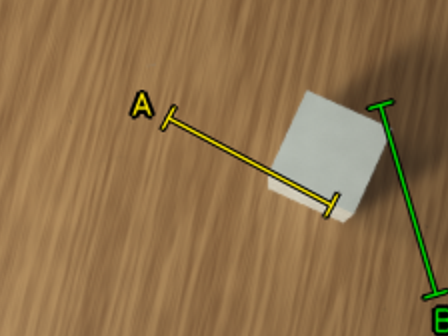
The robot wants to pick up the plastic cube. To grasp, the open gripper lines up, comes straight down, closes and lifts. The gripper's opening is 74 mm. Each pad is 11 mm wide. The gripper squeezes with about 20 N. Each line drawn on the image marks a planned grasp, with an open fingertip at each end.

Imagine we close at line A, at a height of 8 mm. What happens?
A finger hits the plastic cube on the way in.
